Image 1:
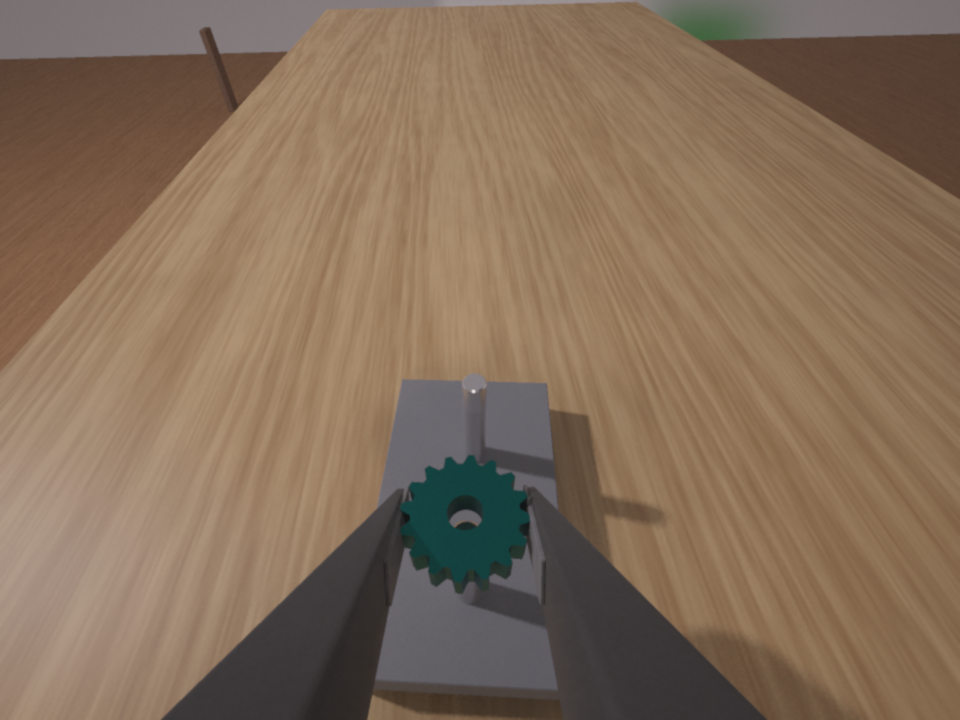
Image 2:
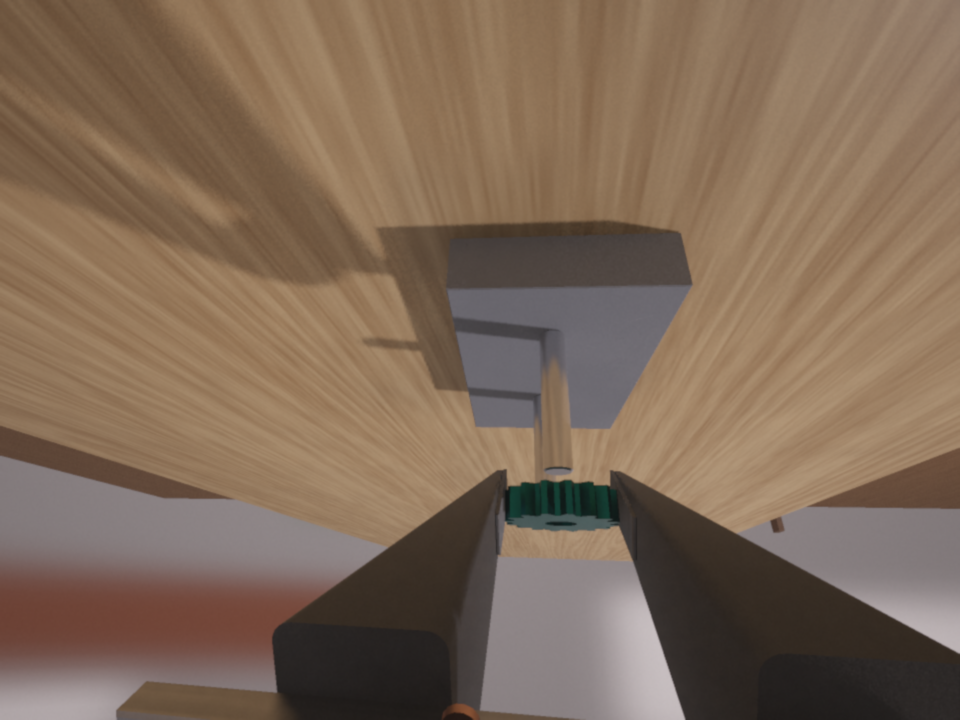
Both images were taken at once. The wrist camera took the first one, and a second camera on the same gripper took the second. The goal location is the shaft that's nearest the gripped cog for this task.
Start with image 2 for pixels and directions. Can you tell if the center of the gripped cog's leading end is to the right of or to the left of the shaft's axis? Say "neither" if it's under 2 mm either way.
neither
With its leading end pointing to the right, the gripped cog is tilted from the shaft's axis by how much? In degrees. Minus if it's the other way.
0
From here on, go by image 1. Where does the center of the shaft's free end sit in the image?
(466, 535)
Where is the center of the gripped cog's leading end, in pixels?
(465, 526)
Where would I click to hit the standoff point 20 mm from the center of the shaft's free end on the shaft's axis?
(465, 506)
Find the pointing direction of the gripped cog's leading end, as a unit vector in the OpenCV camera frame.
[0.01, 0.68, 0.73]
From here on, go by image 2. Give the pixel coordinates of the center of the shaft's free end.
(558, 472)
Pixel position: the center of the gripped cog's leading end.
(559, 492)
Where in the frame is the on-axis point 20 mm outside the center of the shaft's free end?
(561, 534)
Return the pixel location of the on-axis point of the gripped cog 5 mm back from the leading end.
(560, 508)
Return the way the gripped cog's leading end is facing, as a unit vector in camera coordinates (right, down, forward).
[0.05, -0.88, 0.46]
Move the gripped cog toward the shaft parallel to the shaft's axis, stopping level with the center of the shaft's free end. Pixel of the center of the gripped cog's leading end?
(558, 472)
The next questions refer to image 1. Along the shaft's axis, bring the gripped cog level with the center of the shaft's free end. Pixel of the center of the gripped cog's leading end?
(466, 535)
